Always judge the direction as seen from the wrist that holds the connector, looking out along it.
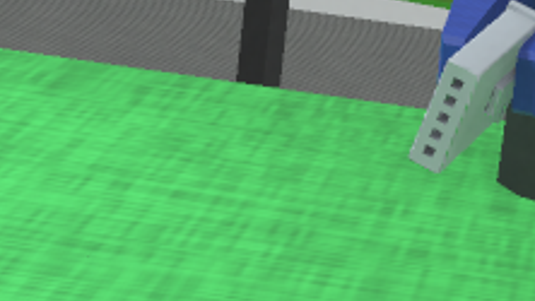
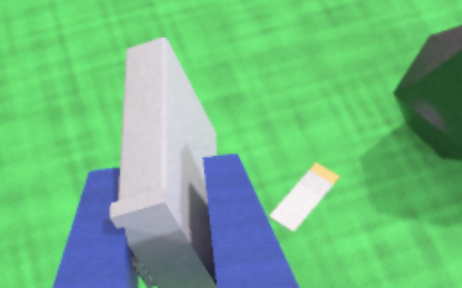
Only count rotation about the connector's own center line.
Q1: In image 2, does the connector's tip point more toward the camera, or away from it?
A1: away
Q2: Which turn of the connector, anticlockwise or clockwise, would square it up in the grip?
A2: clockwise
